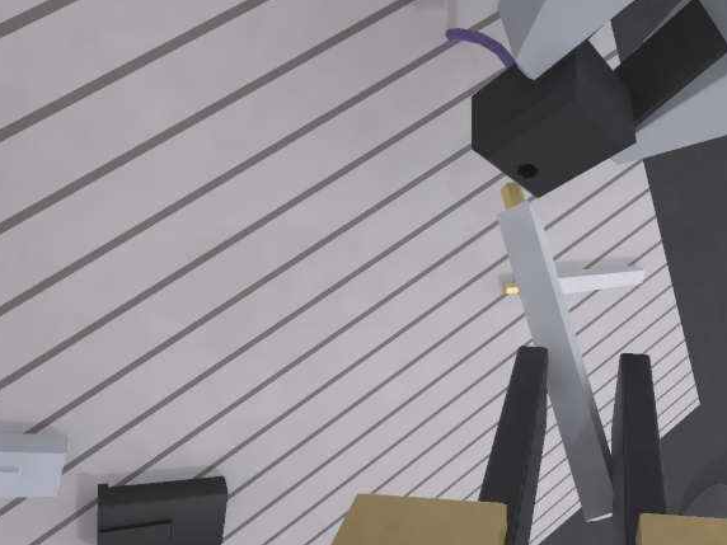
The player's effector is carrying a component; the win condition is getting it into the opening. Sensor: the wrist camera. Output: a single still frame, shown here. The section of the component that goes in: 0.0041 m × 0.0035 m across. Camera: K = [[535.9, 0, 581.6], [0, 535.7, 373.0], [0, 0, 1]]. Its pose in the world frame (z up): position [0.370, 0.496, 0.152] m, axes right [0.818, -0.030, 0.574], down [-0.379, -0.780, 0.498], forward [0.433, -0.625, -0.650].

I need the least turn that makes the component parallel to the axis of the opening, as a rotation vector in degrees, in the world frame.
[3, -10, -5]
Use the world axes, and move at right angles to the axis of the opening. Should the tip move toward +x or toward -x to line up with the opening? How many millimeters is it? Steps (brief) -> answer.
Move to the right ≈ 3.4 mm, along [0.87, -0.06, 0.49]
Move away from the viewer ≈ 6.3 mm, along [0.20, -0.85, -0.48]
x: 3.4 × 0.87 + 6.3 × 0.2 = 4.2 mm
=> 4.2 mm +x
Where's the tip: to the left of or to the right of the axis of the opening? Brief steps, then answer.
Tip at [510, 188], opening at [527, 171]
Gap along the axis ≈ 9.5 mm
Pushed straight in, it lands at [509, 149]
Its miss has a component of 17.1 px to the left
Scale that way ≈ 5.0 px/mm
Offset = 17.1 / 5.0 = 3.4 mm
=> Left
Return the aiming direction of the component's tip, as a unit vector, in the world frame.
[0.26, 0.51, -0.82]
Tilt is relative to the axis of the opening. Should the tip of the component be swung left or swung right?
It should be swung right.
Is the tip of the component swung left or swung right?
It's swung left.
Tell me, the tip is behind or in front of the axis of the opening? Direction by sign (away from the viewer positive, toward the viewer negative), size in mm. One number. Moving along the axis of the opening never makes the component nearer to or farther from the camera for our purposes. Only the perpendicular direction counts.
-6.3
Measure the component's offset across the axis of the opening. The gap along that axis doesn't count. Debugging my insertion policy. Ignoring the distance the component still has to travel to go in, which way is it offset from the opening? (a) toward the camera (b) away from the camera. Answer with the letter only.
a
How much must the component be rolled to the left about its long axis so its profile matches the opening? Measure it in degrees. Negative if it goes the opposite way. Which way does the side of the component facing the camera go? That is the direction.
18
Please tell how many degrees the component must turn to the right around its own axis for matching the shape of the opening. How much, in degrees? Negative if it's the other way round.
-18
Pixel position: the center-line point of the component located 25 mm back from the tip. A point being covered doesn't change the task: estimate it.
[544, 302]
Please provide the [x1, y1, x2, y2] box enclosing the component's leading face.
[500, 181, 520, 195]
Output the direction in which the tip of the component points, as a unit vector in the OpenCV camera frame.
[-0.28, -0.90, 0.33]
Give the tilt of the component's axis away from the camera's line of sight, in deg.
51
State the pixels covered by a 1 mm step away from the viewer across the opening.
3.4
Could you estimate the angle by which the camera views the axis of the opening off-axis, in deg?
49
